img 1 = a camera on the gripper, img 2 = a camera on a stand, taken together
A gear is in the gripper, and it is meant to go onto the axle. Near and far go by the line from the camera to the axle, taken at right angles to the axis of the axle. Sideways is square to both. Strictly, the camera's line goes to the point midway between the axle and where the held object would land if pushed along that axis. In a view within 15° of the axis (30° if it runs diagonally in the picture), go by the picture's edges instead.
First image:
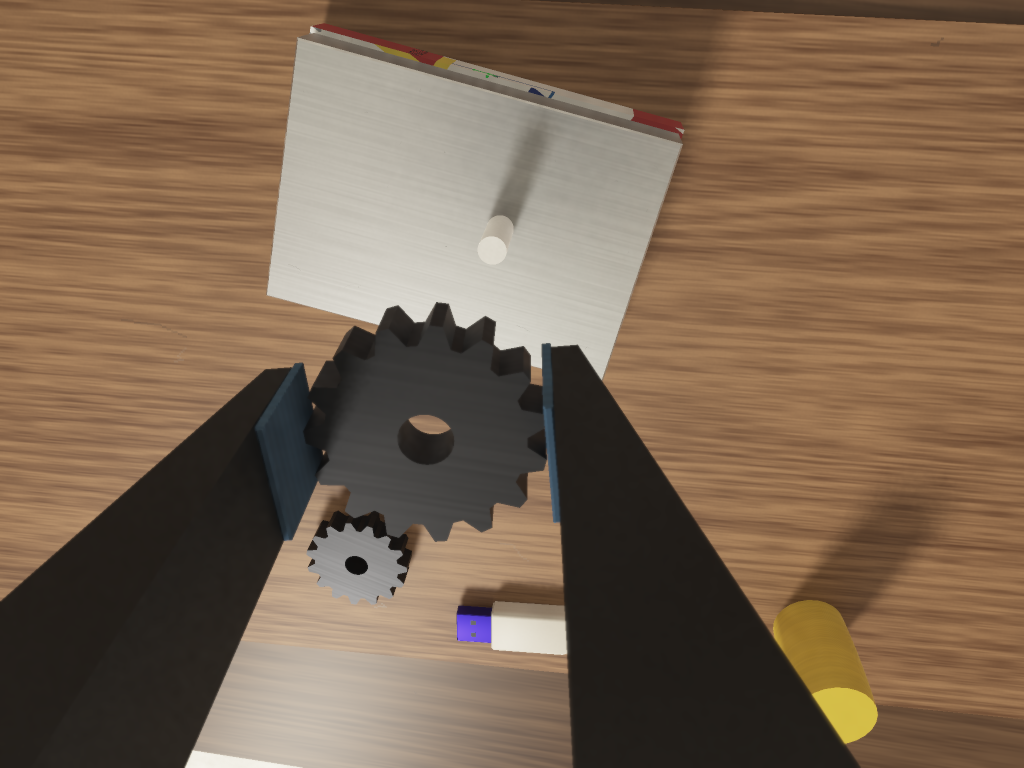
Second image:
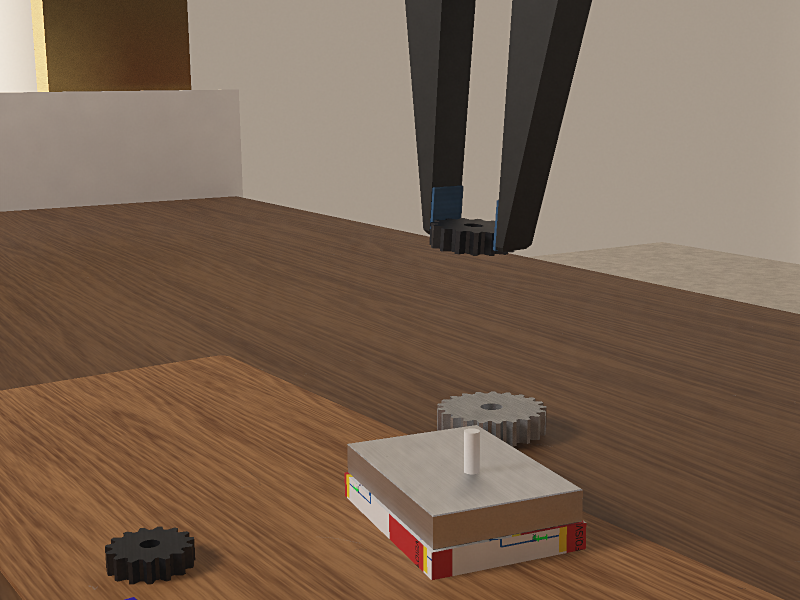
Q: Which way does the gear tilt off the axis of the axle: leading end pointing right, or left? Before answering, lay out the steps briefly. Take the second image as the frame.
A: Leading end at [471, 247]
10 mm back along its center line: [473, 222]
If it were straight, that would be at [472, 221]
The difference has a component of 1.7 px right
At about 2.59 px/mm, that's 1.7 / 2.59 = 0.7 mm
Its rear end leans asin(0.7 / 10) = 4° that way, so its leading end points left
Final answer: left

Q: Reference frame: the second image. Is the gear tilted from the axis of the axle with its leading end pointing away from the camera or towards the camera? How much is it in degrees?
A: away, 2°
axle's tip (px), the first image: [492, 250]
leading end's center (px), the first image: [432, 410]
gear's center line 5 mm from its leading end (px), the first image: [428, 427]
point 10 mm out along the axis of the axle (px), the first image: [486, 265]
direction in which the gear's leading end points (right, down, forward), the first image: [0.02, -0.42, 0.91]
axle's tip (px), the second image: [471, 430]
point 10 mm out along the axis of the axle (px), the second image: [471, 407]
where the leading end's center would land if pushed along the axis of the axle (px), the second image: [471, 431]
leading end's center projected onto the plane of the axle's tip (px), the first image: [492, 251]

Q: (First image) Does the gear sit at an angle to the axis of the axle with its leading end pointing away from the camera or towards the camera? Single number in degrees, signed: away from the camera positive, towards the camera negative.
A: 3

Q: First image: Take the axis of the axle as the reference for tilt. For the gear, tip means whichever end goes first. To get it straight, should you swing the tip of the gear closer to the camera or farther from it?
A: closer
